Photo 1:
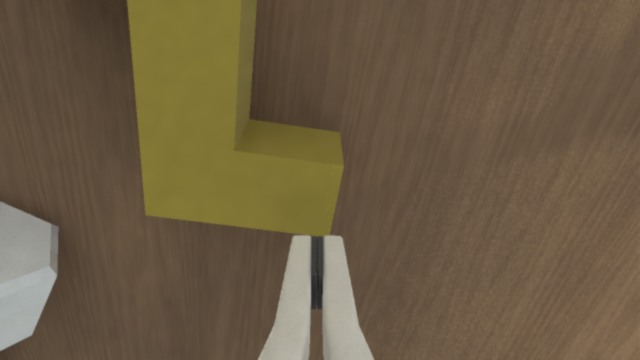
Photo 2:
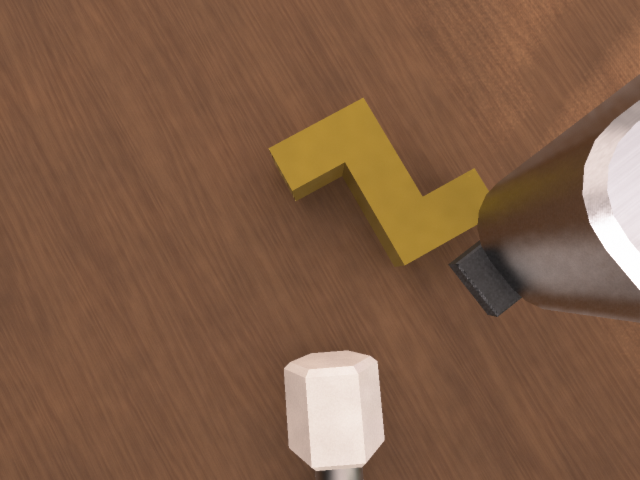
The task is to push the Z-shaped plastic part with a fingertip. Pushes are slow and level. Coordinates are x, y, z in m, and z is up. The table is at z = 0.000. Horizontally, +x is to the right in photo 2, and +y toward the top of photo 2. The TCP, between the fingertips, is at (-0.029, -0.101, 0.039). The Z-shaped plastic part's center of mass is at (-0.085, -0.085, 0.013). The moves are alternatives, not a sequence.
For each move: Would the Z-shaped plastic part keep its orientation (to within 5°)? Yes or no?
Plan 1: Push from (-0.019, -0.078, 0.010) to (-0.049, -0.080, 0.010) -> Yes
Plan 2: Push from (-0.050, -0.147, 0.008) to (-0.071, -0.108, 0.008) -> Yes
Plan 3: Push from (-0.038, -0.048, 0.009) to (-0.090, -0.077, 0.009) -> No
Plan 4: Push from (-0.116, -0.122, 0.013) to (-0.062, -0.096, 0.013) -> No
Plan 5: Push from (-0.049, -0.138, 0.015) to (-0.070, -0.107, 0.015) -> Yes
